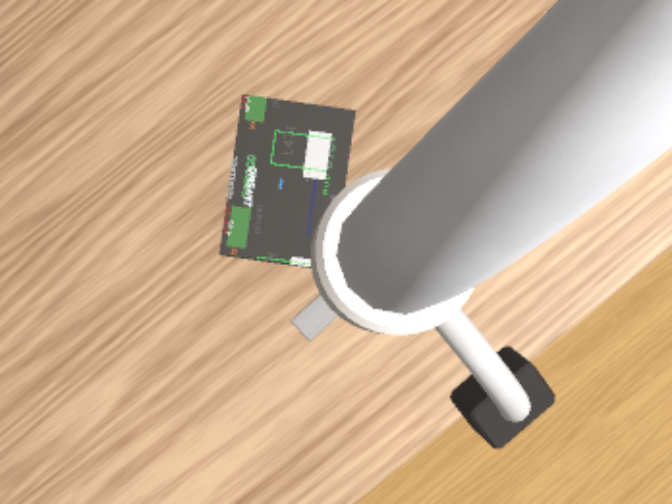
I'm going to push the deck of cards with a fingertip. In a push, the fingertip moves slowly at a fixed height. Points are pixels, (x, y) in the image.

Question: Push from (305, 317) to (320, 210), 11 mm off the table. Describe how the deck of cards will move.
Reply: It slides, and turns counterclockwise by about 25° (seen from above).
